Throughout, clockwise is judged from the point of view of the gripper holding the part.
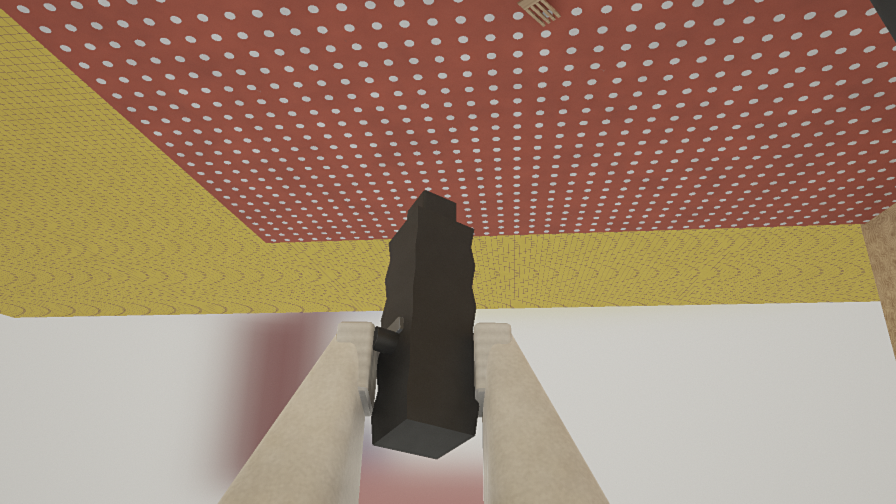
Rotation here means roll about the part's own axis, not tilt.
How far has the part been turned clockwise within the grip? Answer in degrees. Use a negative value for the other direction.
31
